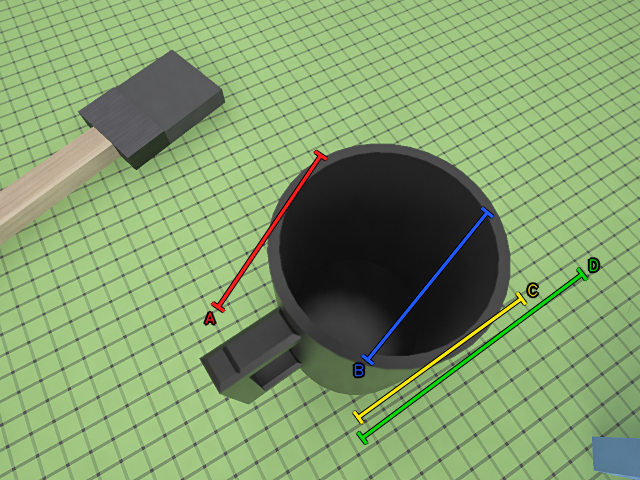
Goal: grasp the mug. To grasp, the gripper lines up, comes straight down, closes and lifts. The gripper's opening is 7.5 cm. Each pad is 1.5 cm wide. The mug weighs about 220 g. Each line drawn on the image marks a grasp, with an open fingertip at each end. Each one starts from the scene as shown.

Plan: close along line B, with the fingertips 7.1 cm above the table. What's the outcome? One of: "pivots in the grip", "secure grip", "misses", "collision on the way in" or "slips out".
collision on the way in

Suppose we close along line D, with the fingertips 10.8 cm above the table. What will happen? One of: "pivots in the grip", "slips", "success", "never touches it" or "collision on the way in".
never touches it
